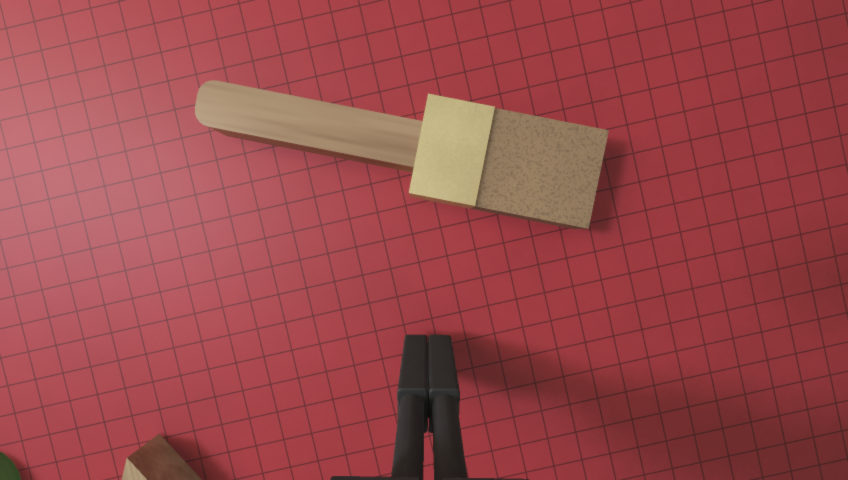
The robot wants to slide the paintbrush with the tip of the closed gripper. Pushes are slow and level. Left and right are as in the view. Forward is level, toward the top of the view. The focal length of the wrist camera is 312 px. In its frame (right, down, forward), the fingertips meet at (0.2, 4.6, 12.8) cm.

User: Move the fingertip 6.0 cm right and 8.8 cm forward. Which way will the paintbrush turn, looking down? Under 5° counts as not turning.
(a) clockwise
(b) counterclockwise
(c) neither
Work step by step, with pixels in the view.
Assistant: The push goes from (427, 351) to (576, 137).
In the view, it goes mostly up.
The center of mass is at (427, 149).
The push's line passes right of the center of mass.
Pushing up, right of the center of mass, turns it counterclockwise.
Answer: b
